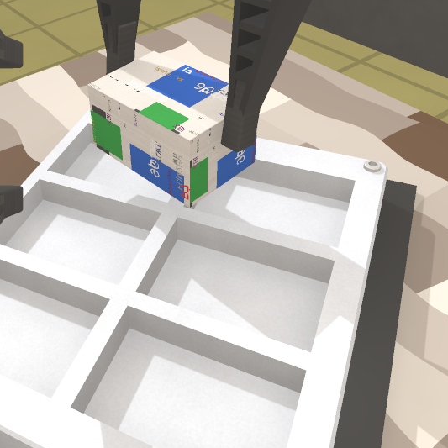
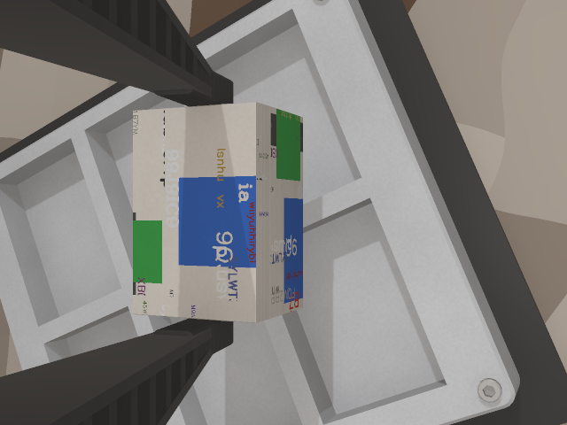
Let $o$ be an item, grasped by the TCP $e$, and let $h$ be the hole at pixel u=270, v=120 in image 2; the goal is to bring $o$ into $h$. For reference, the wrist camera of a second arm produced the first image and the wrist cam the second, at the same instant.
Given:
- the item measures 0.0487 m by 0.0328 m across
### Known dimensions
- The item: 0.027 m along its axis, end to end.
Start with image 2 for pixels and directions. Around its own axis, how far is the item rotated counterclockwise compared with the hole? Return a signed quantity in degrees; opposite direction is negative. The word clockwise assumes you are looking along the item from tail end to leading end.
-23

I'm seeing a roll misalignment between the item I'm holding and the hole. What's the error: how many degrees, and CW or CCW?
23° CW

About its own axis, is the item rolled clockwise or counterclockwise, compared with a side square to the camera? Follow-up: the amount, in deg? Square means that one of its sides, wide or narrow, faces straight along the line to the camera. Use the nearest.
0°

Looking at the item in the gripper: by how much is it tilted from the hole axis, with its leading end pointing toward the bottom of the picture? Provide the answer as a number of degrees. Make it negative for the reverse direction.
-1

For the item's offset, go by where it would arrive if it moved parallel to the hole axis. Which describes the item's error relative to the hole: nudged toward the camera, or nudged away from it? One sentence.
It's nudged toward the camera.

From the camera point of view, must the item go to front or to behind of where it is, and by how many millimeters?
To behind, 5.1 mm

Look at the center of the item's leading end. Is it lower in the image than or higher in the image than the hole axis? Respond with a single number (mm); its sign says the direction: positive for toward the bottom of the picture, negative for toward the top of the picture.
26.2

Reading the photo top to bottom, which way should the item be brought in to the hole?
Toward the top
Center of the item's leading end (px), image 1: (171, 153)
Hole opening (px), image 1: (124, 158)
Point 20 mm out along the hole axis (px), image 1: (120, 118)
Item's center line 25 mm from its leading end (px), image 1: (169, 96)
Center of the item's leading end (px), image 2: (246, 212)
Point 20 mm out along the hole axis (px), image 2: (239, 110)
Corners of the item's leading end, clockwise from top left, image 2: (192, 124), (303, 117), (303, 307), (192, 300)
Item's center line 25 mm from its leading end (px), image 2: (197, 212)
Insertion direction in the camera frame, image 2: [0.40, 0.01, 0.92]
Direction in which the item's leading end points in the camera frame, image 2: [0.40, 0.00, 0.91]
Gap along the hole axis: 16.4 mm
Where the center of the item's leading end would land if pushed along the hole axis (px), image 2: (271, 213)
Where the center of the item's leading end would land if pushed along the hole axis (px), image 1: (171, 188)

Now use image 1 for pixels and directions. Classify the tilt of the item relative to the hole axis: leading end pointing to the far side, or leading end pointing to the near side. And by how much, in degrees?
Far side, 1°
